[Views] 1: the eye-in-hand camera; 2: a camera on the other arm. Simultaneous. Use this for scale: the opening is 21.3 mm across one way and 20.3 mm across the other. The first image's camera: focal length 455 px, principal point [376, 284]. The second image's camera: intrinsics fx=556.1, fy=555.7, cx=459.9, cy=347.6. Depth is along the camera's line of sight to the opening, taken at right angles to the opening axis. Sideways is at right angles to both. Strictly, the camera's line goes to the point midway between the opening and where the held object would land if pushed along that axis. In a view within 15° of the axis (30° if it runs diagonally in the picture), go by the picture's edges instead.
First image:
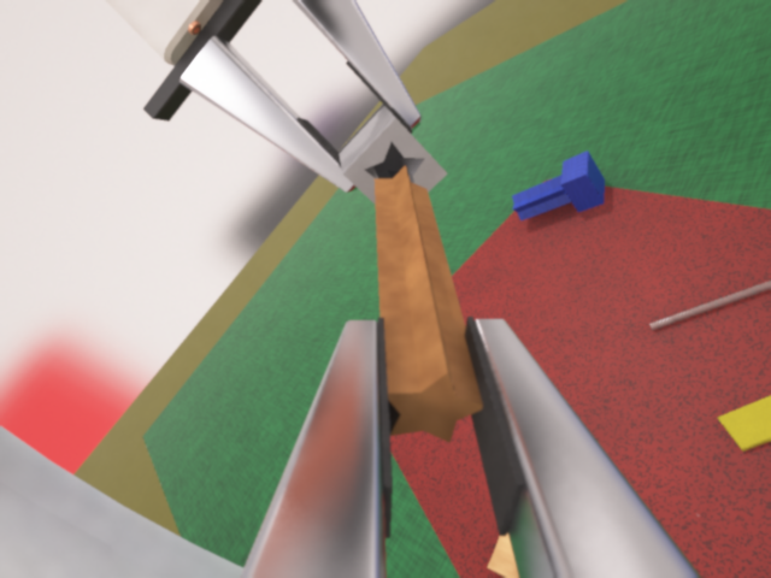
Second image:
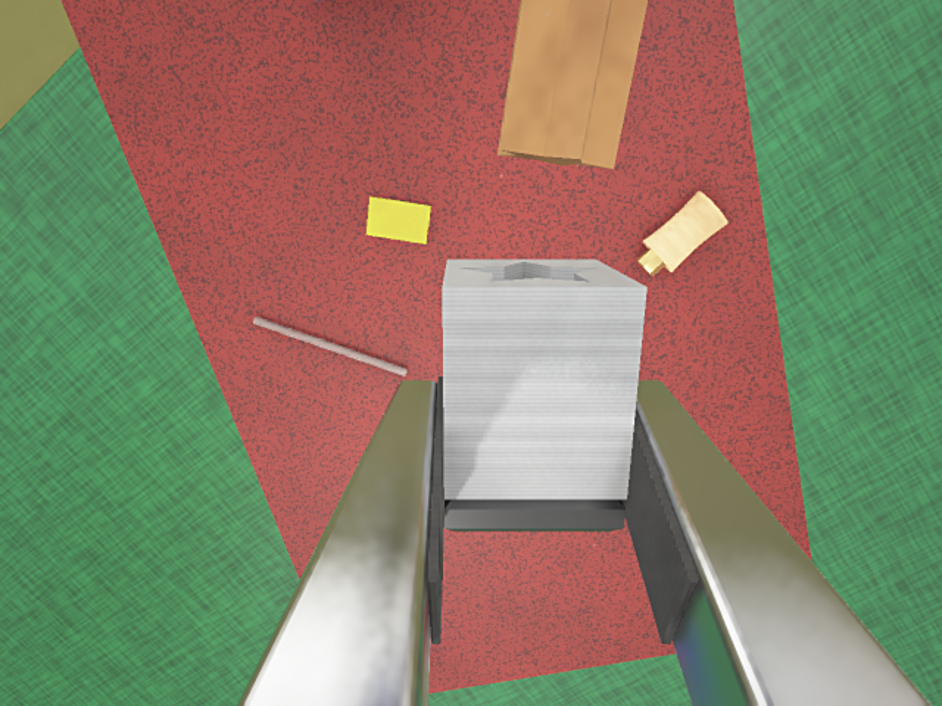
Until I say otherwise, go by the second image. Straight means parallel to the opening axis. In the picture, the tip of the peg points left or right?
left
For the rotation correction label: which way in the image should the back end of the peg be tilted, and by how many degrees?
Left, 8°
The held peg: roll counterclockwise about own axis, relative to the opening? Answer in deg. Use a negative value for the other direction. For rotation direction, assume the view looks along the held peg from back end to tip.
-20
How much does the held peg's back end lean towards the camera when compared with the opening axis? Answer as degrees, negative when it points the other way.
-1
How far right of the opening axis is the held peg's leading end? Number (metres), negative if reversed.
0.002
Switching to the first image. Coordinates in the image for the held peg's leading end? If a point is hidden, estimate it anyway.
[398, 192]
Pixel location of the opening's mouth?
[395, 173]
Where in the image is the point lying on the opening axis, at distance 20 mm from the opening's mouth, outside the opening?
[405, 191]
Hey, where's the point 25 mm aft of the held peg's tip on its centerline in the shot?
[404, 228]
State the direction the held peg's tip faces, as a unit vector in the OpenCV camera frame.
[-0.02, -0.57, 0.82]
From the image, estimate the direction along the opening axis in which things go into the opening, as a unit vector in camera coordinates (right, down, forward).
[-0.11, -0.48, 0.87]
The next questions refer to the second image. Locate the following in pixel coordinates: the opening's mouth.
[531, 271]
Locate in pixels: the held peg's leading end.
[550, 159]
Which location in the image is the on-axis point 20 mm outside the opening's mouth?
[536, 125]
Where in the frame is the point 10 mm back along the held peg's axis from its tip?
[563, 82]
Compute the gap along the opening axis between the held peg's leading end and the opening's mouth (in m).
0.016
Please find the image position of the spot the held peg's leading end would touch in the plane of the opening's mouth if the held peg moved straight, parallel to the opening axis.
[545, 271]
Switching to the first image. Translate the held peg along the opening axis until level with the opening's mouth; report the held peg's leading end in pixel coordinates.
[391, 178]
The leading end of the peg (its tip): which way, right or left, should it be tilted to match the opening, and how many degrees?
Left, 7°
